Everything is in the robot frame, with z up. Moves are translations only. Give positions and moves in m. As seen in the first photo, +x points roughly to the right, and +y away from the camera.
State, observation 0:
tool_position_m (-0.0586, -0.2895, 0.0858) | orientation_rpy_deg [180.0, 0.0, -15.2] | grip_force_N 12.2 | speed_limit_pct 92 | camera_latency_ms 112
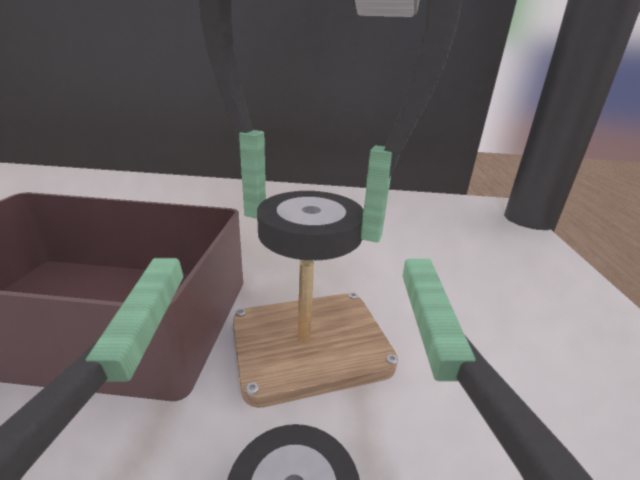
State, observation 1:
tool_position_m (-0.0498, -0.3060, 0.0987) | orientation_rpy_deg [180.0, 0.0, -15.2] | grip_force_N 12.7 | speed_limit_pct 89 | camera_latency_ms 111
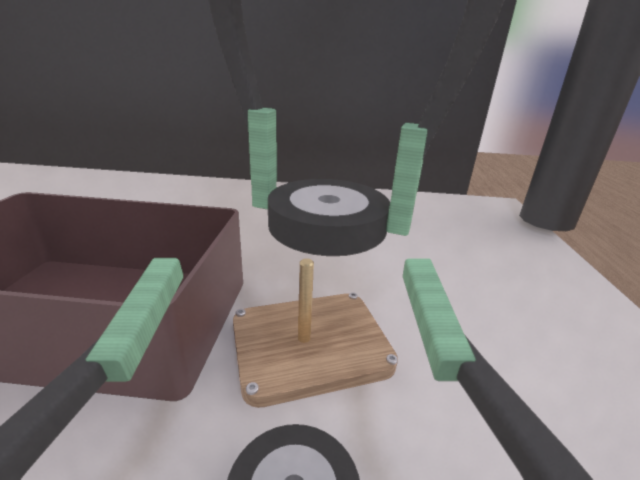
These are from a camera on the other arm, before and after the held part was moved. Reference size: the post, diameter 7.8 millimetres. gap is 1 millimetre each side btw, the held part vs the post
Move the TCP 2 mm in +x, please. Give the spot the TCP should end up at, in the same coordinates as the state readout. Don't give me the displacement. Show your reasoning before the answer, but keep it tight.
Now at (-0.0498, -0.3060, 0.0987)
Move by (0.0020, 0.0000, 0.0000)
x: -0.0498 + 0.0020 = -0.0478
y: -0.3060 + 0.0000 = -0.3060
z: 0.0987 + 0.0000 = 0.0987
Answer: (-0.0478, -0.3060, 0.0987)
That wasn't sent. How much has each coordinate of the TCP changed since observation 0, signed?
(0.0088, -0.0165, 0.0129)
